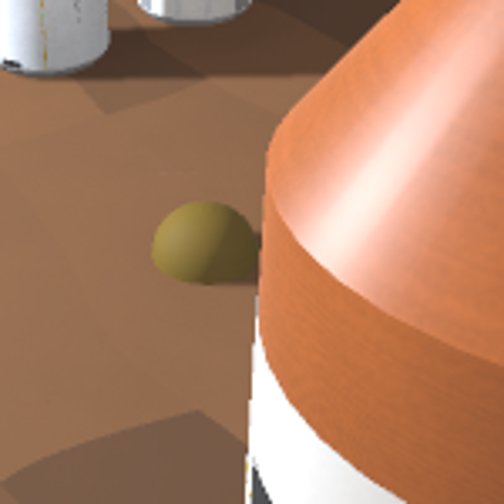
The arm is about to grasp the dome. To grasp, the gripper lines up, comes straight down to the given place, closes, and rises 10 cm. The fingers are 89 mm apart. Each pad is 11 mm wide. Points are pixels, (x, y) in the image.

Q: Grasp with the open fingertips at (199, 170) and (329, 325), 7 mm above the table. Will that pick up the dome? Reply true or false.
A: false
